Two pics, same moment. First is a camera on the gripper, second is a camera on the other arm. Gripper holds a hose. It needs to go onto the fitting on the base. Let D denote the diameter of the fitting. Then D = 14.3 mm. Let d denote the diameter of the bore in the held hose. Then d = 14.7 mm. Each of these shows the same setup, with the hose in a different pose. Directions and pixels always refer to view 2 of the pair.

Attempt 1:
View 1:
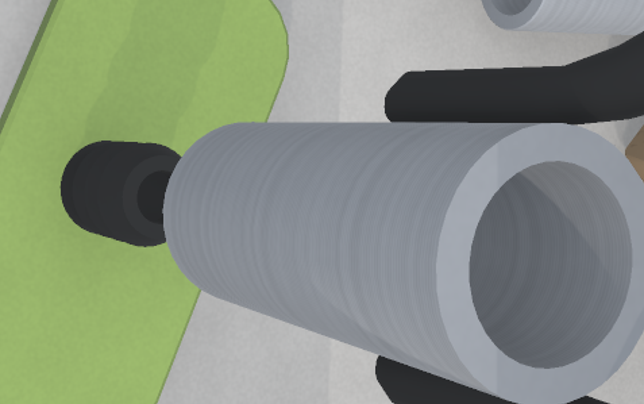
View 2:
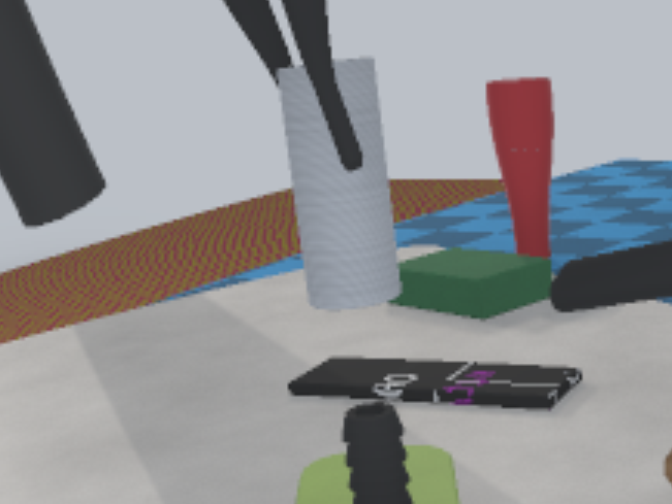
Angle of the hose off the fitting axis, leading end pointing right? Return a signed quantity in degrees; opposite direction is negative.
0
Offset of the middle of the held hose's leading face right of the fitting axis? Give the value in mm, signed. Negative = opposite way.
0.0
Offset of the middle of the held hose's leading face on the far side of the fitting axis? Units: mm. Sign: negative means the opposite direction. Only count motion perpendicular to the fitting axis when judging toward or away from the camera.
0.0
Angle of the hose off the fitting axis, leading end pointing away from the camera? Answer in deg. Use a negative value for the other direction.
0

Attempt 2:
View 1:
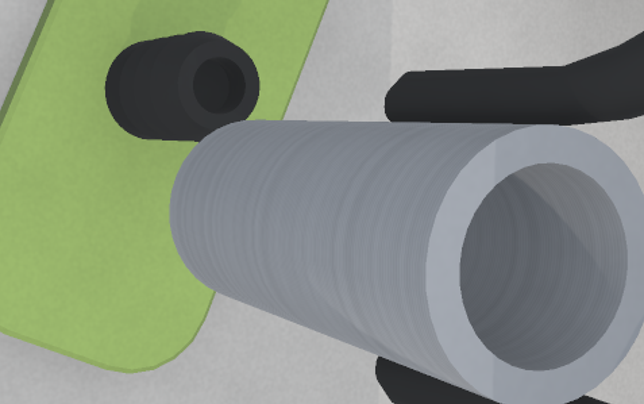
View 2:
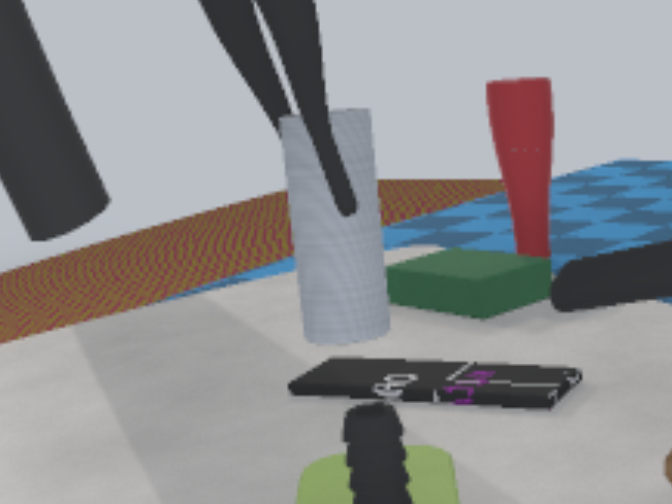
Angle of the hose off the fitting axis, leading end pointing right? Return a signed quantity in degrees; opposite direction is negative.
-1
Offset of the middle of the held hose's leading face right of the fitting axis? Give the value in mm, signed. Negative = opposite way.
-2.7
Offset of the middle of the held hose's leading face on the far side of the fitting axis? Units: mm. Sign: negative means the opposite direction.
14.3
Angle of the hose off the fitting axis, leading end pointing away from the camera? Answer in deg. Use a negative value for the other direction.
-1
